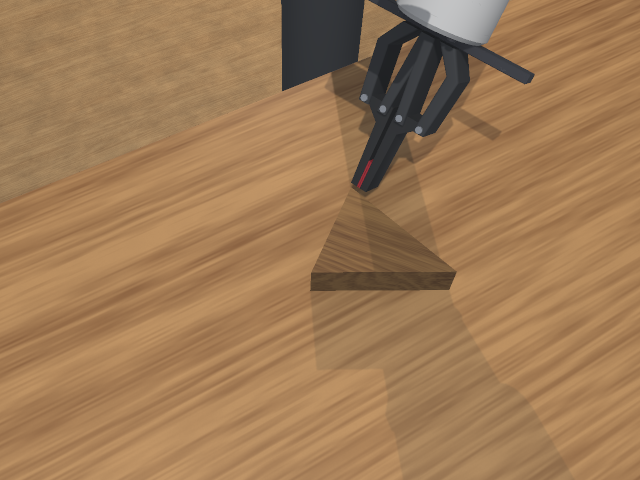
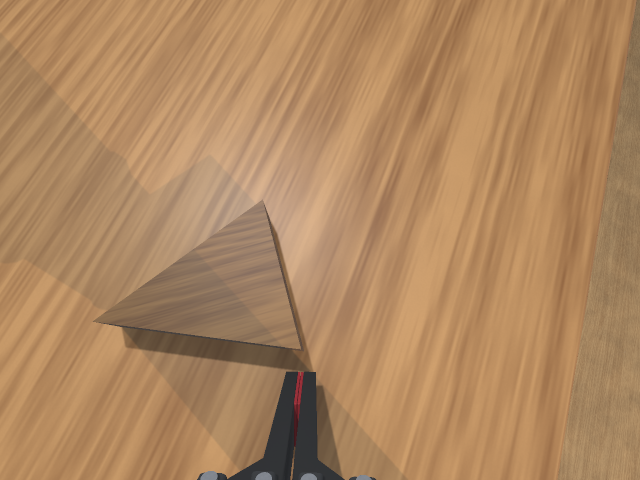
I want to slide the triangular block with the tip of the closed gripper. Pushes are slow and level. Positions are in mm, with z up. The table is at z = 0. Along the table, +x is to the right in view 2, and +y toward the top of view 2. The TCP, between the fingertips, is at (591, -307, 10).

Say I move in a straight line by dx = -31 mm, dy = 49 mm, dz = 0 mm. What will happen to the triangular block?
It slides, and turns counterclockwise by about 30° (seen from above).
